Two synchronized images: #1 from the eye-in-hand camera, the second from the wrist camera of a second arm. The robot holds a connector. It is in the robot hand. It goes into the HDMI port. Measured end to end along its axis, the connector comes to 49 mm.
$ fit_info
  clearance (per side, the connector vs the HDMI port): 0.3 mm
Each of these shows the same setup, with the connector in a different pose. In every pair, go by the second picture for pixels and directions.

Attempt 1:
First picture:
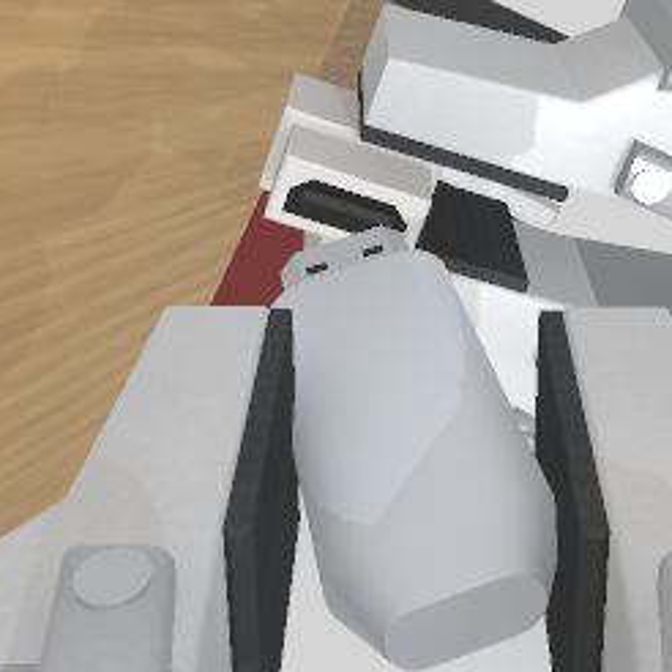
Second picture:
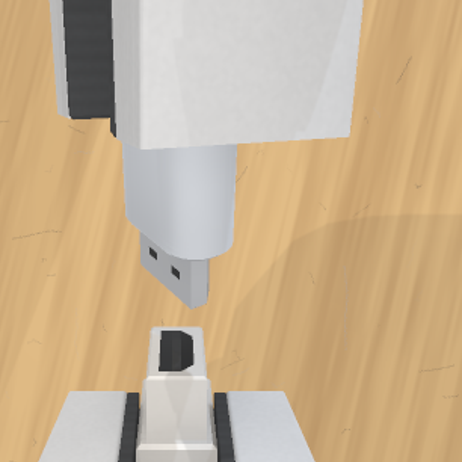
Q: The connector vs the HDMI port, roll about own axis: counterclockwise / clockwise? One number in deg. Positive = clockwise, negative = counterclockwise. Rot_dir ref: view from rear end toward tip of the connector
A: -32.6
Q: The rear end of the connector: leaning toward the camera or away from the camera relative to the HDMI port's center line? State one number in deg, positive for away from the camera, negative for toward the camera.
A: -14.6
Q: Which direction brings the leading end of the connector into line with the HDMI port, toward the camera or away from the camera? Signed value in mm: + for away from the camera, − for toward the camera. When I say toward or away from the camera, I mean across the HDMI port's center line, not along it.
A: 0.0
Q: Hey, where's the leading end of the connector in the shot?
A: [177, 282]
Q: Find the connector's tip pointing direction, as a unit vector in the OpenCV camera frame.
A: [0.01, 0.87, 0.50]

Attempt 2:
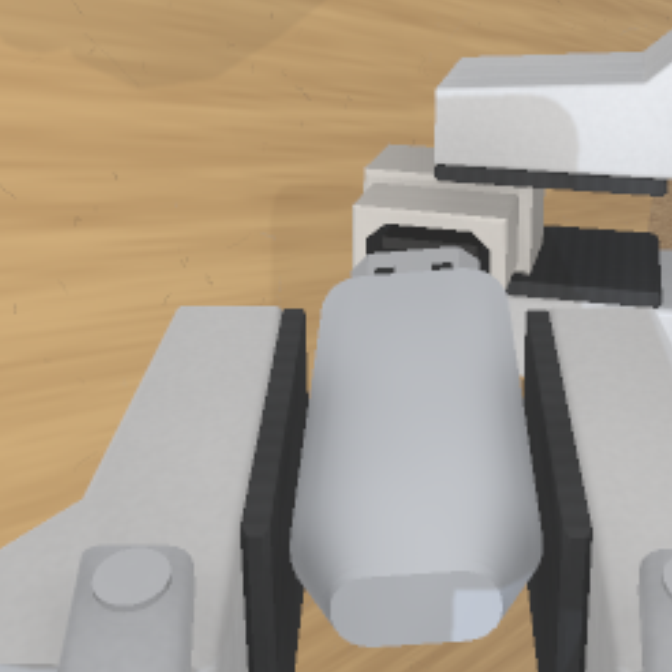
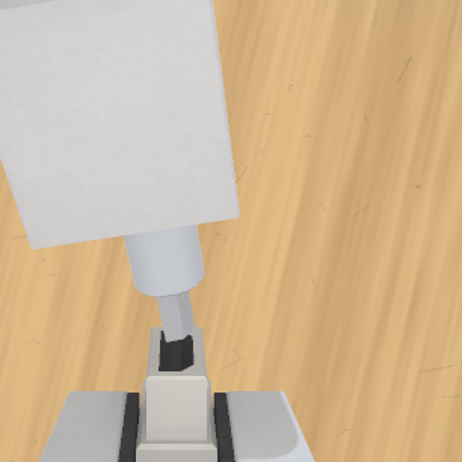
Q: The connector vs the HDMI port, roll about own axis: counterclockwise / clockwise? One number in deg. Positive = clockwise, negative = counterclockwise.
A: -5.4
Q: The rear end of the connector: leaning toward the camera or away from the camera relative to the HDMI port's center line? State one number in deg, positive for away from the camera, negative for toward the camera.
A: -13.3
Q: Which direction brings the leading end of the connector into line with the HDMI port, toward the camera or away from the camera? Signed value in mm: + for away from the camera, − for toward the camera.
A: 0.0
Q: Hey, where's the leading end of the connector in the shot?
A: [176, 312]
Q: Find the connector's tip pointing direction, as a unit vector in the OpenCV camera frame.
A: [0.16, 0.86, 0.48]

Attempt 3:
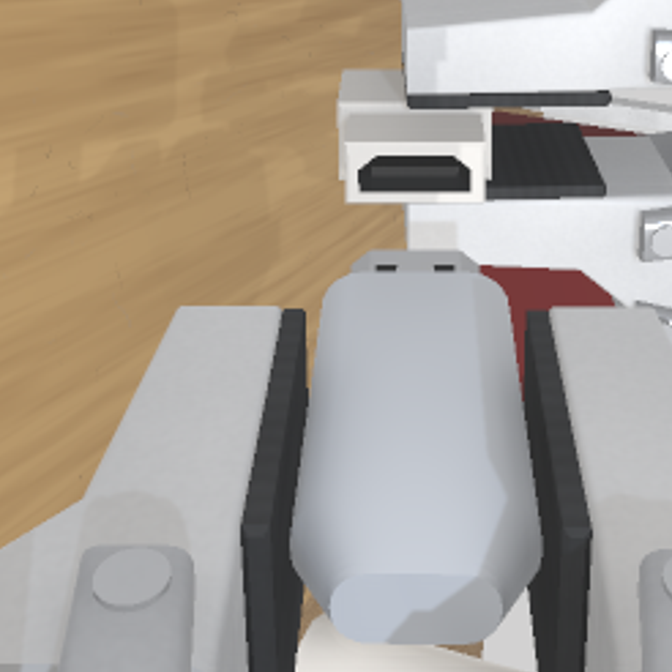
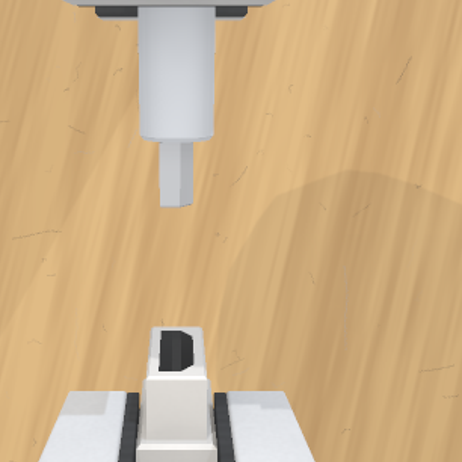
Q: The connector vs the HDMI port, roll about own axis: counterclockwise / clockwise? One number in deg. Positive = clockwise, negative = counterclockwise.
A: 0.0
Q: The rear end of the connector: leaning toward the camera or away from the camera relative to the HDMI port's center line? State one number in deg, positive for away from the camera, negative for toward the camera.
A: 0.0
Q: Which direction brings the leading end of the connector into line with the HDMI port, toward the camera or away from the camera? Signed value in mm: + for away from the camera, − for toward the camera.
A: 0.0
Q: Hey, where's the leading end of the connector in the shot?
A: [176, 197]
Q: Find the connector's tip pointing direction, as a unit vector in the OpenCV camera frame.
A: [0.00, 0.96, 0.27]

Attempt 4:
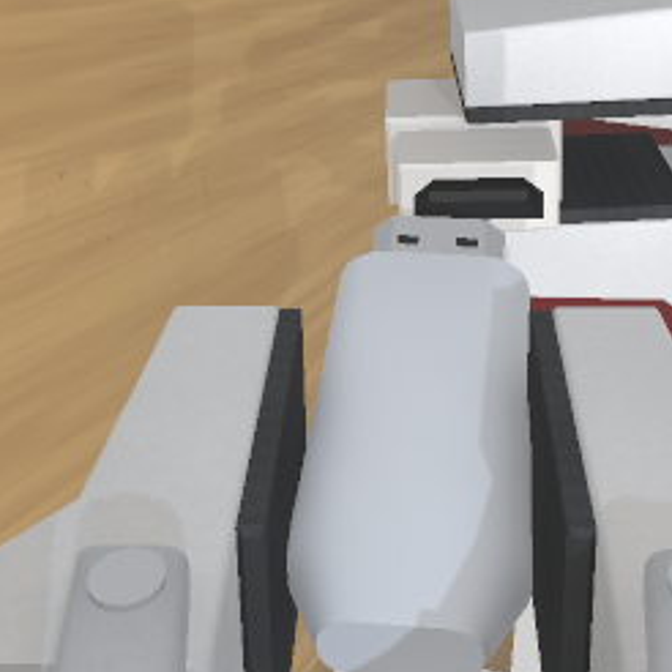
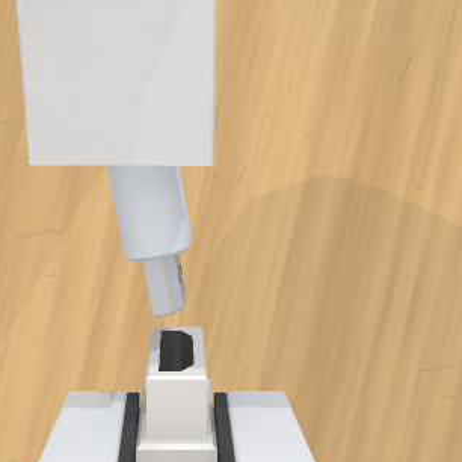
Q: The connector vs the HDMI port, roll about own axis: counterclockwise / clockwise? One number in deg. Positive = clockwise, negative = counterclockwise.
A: 1.7
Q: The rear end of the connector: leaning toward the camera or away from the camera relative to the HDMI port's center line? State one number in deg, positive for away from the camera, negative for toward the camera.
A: 5.0
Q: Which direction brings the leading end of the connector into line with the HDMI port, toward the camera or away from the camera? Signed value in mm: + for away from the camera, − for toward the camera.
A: -4.5
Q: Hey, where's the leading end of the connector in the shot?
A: [171, 301]
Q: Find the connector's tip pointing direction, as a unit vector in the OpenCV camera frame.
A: [0.18, 0.97, 0.18]

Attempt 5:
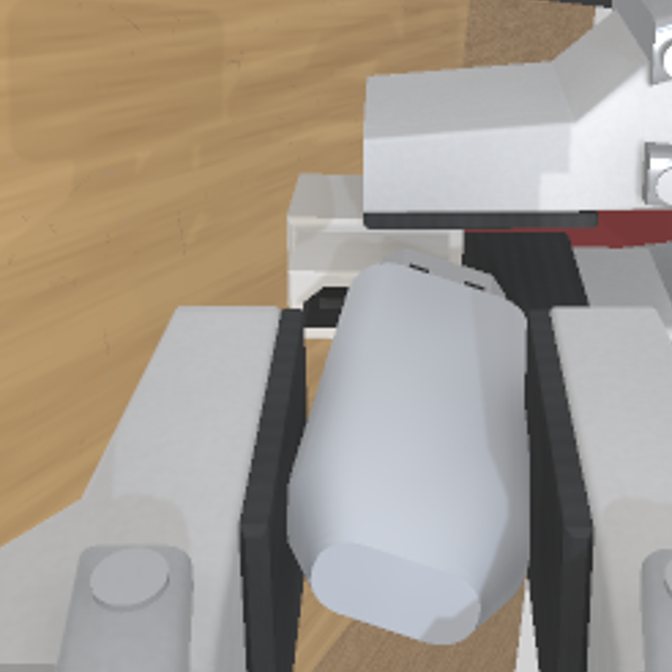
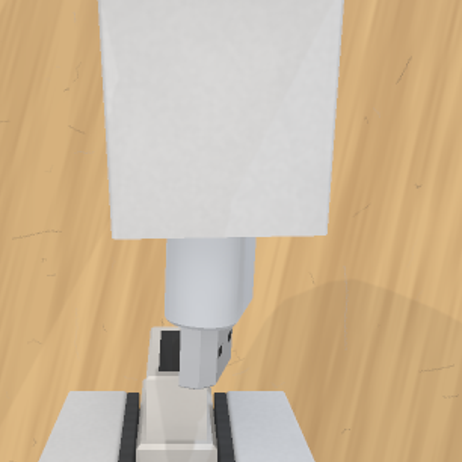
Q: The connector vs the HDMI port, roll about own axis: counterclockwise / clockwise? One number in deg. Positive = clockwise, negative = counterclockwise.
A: 16.5
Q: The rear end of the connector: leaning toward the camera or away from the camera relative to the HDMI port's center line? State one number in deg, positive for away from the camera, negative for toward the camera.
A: 3.5
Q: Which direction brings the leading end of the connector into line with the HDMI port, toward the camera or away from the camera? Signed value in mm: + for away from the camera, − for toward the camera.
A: 8.3
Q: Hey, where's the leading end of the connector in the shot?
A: [207, 370]
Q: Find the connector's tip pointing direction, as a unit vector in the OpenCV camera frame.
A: [-0.03, 0.98, 0.21]
